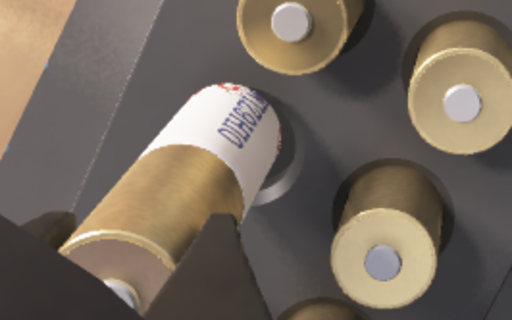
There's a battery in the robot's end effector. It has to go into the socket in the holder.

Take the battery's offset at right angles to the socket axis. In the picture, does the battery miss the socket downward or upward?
It misses upward in the picture.
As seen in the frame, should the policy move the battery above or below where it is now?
Below
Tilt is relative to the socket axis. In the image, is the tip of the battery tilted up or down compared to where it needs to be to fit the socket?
up
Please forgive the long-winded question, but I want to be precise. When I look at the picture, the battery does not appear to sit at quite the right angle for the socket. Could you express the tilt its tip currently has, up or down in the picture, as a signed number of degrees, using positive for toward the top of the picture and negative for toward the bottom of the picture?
+2.2°
